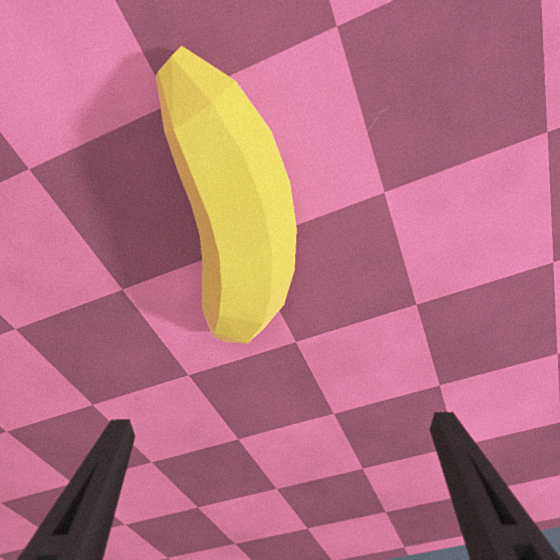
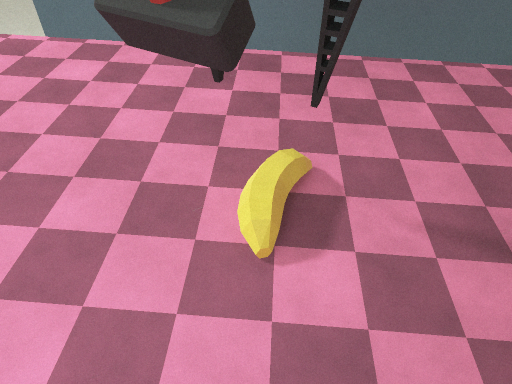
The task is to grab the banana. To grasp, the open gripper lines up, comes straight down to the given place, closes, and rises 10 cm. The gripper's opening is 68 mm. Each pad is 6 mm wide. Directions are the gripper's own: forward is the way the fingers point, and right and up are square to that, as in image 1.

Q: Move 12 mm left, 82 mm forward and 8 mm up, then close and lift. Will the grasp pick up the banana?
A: Yes.

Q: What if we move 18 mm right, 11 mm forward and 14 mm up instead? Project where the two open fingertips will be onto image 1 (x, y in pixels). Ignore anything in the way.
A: [213, 348] and [508, 342]

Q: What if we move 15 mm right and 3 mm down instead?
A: [200, 434] and [493, 428]

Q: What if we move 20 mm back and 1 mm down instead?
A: [105, 521] and [462, 513]

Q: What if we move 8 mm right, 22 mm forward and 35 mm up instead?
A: [160, 244] and [465, 237]

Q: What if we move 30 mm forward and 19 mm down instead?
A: [172, 384] and [390, 379]

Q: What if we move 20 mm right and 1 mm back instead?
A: [219, 429] and [520, 422]

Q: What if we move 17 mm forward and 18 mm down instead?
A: [162, 413] and [401, 408]

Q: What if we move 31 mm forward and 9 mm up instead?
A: [156, 311] and [402, 305]
